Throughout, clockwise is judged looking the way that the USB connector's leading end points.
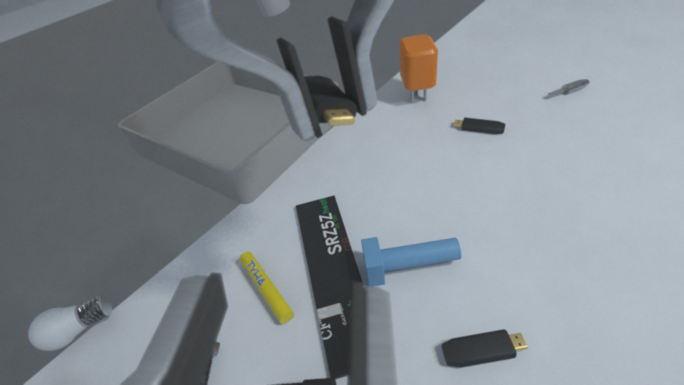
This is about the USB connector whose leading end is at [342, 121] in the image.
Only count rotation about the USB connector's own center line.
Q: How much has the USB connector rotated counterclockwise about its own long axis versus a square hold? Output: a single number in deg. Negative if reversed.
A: 19
